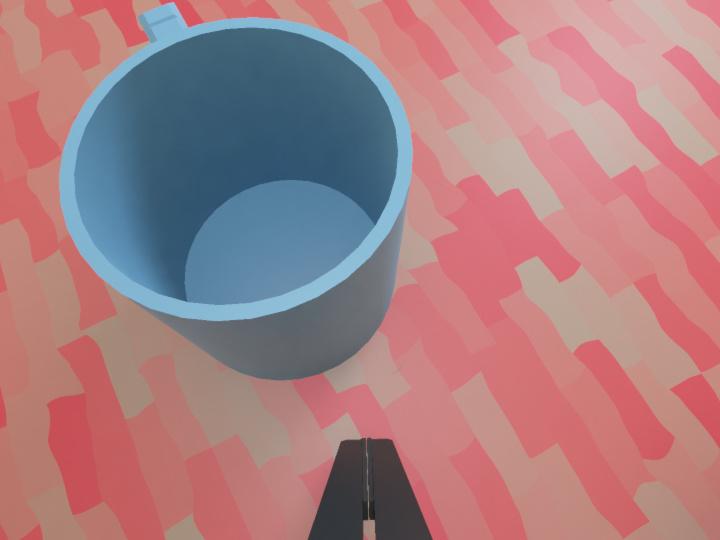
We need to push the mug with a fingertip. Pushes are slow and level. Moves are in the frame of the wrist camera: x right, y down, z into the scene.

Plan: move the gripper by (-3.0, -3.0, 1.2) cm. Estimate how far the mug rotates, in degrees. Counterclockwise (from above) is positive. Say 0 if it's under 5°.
-10
